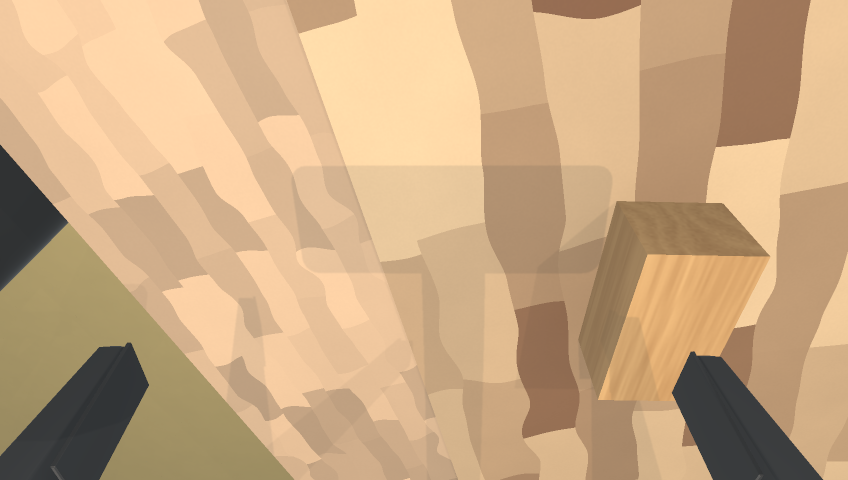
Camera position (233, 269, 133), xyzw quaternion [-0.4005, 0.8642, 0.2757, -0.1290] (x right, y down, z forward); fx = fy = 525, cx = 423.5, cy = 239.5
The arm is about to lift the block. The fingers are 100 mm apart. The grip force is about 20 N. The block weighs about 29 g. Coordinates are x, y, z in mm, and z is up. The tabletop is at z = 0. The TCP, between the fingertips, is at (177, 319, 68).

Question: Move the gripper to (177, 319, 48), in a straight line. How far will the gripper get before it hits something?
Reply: All the way

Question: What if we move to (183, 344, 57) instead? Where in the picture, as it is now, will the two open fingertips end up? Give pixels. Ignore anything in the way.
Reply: (70, 361) and (538, 368)

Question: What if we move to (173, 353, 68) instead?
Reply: (67, 442) and (540, 448)

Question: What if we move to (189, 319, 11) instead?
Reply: (194, 172) and (575, 181)

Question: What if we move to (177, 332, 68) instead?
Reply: (104, 392) and (619, 400)

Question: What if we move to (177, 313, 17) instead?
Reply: (239, 203) and (625, 211)
